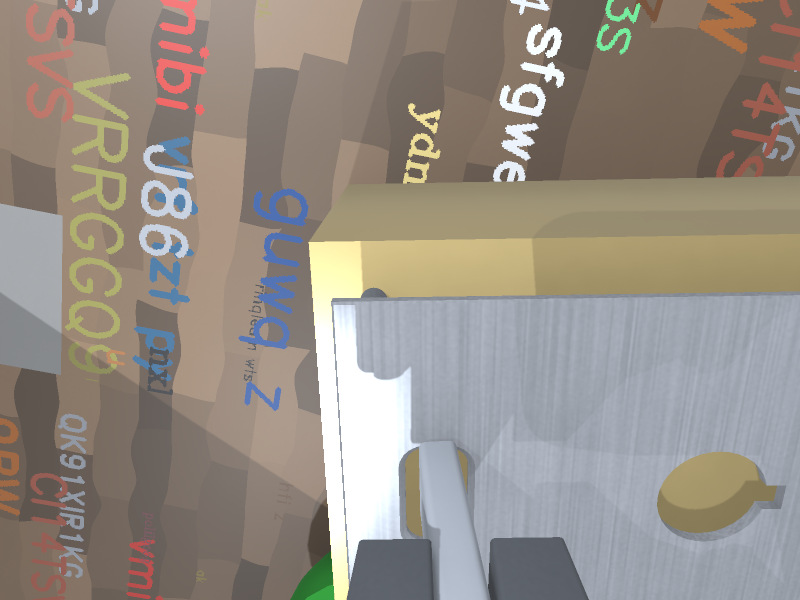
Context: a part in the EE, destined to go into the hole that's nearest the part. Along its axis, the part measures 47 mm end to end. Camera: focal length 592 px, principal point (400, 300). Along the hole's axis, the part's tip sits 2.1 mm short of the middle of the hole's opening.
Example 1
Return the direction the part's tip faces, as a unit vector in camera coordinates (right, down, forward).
[-0.04, -0.34, 0.94]
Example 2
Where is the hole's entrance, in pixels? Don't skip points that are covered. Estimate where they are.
(436, 499)
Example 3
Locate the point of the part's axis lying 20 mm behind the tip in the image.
(452, 572)
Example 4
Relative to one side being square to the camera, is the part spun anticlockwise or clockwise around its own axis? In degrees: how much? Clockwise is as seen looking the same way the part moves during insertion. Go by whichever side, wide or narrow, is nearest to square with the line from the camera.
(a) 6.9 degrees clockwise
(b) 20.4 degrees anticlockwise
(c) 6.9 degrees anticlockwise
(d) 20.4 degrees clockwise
a
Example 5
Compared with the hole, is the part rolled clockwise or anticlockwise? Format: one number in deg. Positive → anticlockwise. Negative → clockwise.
0.6
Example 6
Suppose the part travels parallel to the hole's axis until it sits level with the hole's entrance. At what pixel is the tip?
(437, 471)
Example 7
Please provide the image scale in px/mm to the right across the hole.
5.8
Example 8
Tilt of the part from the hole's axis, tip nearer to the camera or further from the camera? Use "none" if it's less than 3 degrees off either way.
none
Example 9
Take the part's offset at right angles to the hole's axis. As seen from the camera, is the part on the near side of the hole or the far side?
near
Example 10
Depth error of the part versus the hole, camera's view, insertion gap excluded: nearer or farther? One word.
nearer
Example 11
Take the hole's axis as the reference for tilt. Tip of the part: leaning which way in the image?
Left
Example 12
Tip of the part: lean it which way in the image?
Right
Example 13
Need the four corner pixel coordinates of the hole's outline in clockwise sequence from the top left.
(404, 451), (469, 451), (467, 545), (406, 545)
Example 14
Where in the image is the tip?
(437, 479)
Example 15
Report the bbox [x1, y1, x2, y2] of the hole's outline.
[404, 451, 469, 545]
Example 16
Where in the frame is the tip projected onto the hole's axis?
(437, 507)
